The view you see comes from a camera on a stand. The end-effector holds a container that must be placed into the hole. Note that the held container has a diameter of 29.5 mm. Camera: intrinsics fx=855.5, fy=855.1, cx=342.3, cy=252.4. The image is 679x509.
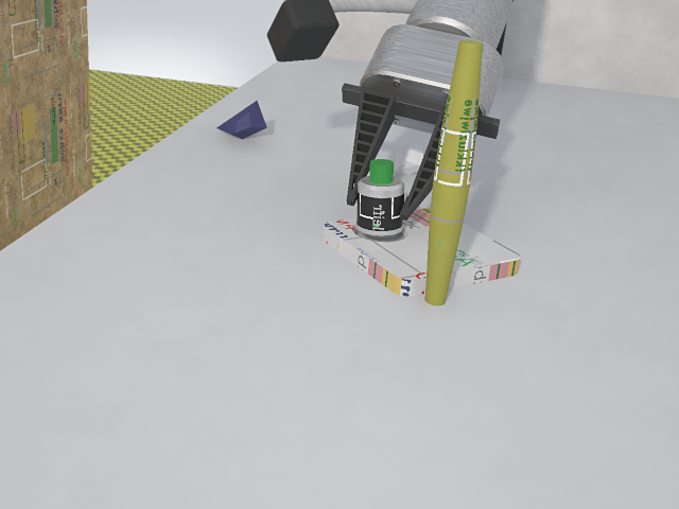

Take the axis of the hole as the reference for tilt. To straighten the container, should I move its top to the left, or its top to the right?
Top to the right
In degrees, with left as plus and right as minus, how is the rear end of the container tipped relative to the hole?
+4°
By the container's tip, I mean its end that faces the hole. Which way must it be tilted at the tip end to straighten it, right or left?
left
